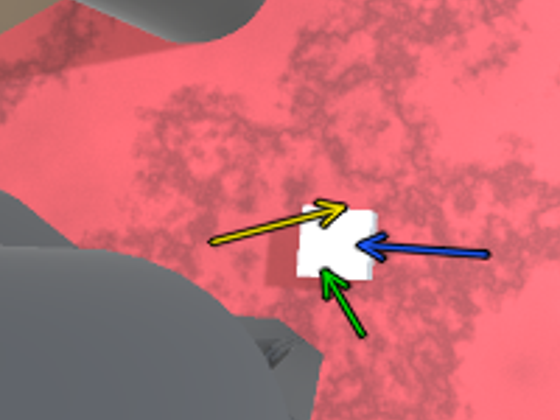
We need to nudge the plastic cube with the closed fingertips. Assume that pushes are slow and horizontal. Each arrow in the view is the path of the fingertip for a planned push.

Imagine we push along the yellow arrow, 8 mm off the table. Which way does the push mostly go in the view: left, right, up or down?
right

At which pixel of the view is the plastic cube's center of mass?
(338, 243)

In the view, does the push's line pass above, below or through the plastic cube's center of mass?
Above it

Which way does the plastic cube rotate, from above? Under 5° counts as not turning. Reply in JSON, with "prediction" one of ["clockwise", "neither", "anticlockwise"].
{"prediction": "clockwise"}
